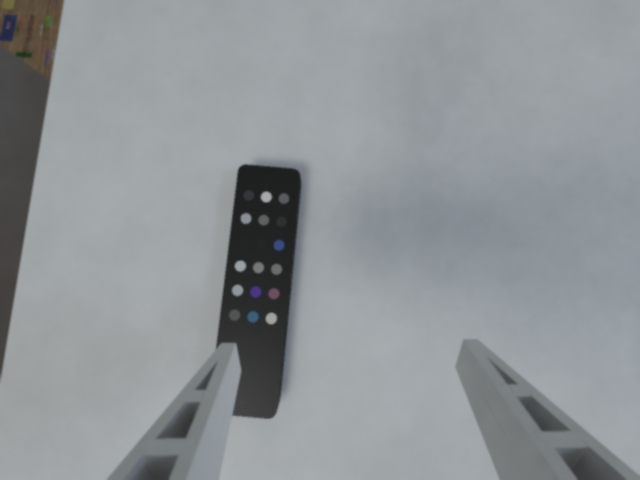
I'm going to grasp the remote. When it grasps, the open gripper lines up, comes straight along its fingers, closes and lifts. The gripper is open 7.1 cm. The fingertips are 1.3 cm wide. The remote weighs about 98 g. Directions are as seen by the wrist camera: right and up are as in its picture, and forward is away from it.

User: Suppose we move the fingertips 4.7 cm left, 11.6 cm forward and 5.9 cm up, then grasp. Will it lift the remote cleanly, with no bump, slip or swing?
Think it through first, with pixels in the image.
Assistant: Open fingertips: [215, 209] and [316, 208]
Their height above the table: 1.1 cm
Way in: clear.
The fingers overlap it by 1.3 cm from their tips.
Width at the pads: 4.5 cm
Once gripped, the pads press on it about 5° from head-on.
Weight: about 98 g
Center of mass: [259, 285]
The pads can hold that.
Answer: Yes.

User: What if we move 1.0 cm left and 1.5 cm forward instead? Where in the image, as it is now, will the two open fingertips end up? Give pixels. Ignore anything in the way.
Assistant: [223, 341] and [414, 338]

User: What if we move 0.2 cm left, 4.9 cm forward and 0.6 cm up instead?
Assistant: [260, 306] and [408, 304]
